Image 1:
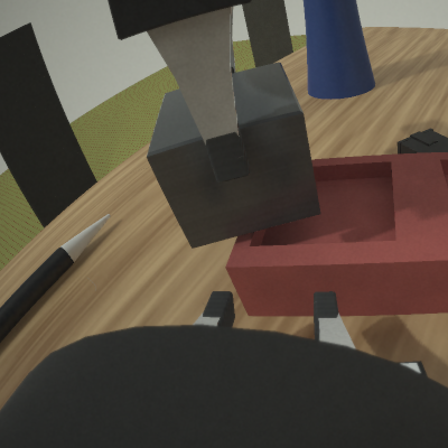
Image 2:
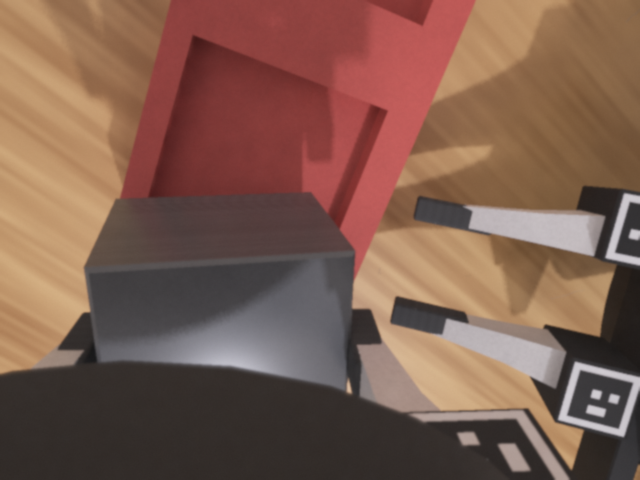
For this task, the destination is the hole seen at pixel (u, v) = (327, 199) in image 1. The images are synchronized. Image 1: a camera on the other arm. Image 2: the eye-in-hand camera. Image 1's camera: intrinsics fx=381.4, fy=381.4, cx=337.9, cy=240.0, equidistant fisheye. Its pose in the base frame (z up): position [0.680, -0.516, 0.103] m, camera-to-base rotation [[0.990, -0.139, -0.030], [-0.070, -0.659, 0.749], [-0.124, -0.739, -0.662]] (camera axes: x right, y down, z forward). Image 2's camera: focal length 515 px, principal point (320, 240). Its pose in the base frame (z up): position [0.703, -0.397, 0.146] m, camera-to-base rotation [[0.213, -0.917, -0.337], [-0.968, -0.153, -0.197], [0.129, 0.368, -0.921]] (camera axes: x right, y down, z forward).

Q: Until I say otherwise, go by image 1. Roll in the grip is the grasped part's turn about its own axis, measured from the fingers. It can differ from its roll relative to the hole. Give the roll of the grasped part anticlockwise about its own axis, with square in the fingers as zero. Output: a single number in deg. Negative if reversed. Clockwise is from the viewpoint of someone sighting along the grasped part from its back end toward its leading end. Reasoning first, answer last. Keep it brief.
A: Across its leading end, its midline runs from (195, 207) to (305, 177)
Square in the fingers, that would run from (195, 207) to (305, 177)
So it's rolled about 0°
So: 0
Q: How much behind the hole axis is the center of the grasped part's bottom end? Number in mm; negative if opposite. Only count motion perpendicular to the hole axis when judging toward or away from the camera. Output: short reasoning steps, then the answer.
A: Image 1: leading end at (249, 192), hole at (327, 199)
Image 2: leading end at (221, 280), hole at (262, 170)
Let g be the gap along the axis, d the offset away from image 1's camera, and s the offset to the right in image 1
s ≈ -26.7 mm
In image 1 it looks 7.6 mm out along the axis: 0.82 g + 0.57 d + 0.07 s = 7.6
In image 2 it looks -12.9 mm across the axis (right is positive): -0.99 d + 0.1 s = -12.9
Solving: g = 4.4 mm, d = 10.3 mm
So: 10.3
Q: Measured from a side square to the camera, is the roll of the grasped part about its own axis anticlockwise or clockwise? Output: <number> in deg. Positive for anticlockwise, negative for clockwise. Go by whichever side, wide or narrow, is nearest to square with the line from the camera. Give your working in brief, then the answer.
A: Across its leading end, its midline runs from (195, 207) to (305, 177)
Square to the camera, that would run from (195, 211) to (304, 174)
So it's rolled about 6° clockwise
So: -6
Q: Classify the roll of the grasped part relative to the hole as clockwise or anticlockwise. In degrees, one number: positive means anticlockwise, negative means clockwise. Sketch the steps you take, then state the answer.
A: Across its leading end, its midline runs from (195, 207) to (305, 177)
Matched to the hole, that would run from (198, 195) to (306, 189)
So it's rolled about 19° anticlockwise
So: 19
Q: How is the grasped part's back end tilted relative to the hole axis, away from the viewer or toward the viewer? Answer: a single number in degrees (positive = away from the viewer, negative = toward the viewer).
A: -6
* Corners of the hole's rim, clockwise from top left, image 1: (277, 169), (391, 161), (396, 240), (249, 246)
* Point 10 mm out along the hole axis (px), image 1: (323, 175)
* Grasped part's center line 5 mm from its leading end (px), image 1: (246, 181)
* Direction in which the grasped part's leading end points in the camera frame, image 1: [0.10, 0.68, 0.73]
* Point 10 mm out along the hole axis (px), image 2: (263, 181)
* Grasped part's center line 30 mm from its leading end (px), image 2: (228, 347)
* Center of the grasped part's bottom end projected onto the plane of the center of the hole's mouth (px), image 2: (221, 272)
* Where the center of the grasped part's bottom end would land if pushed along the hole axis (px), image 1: (252, 202)
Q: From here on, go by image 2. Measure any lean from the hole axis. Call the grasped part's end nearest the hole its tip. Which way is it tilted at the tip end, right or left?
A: left
